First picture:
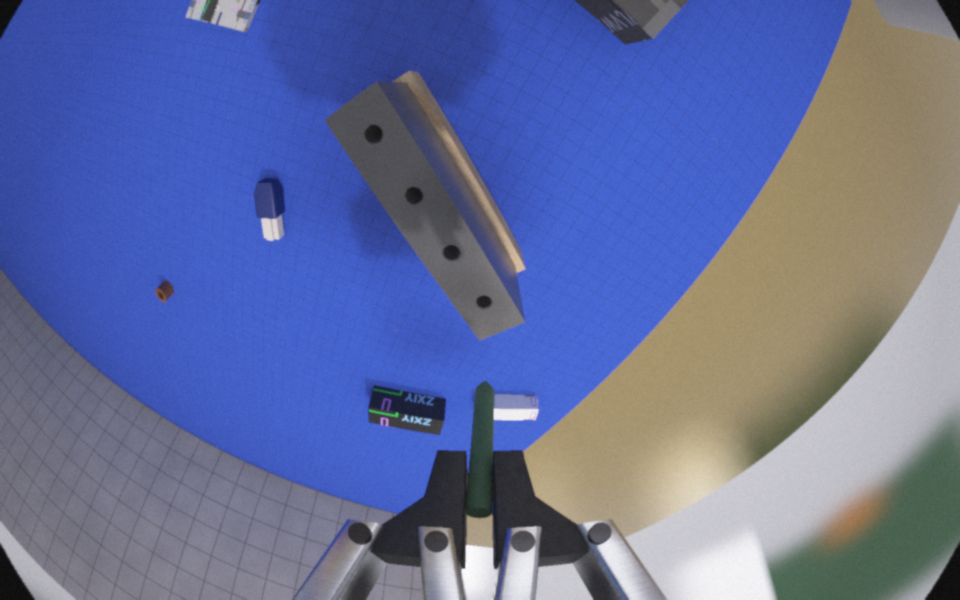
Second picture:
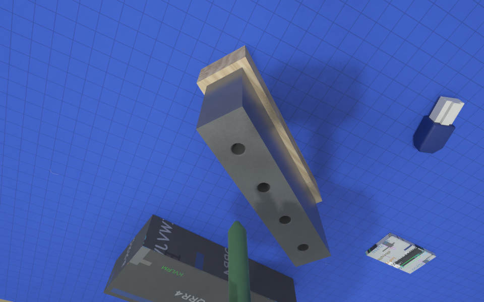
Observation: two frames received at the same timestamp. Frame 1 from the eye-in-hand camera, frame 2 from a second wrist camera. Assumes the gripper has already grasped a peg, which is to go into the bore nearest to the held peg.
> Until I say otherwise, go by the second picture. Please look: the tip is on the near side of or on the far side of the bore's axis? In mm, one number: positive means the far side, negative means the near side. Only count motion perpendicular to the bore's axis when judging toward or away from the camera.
0.1
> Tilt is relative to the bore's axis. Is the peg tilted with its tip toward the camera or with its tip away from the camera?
It's tilted 8° with its tip toward the camera.
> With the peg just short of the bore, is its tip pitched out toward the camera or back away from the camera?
Out toward the camera
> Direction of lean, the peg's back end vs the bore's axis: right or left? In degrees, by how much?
right, 3°
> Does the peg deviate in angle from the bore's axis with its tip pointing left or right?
left
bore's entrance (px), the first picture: (483, 302)
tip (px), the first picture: (485, 383)
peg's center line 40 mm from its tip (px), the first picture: (479, 500)
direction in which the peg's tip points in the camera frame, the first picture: [0.04, -0.45, 0.89]
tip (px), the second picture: (236, 222)
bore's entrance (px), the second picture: (238, 149)
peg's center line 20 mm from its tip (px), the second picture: (239, 284)
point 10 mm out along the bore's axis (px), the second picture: (237, 163)
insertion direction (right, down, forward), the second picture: [0.00, -0.56, 0.83]
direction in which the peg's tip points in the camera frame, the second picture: [-0.04, -0.67, 0.74]
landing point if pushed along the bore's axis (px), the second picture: (238, 149)
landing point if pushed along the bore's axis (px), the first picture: (483, 302)
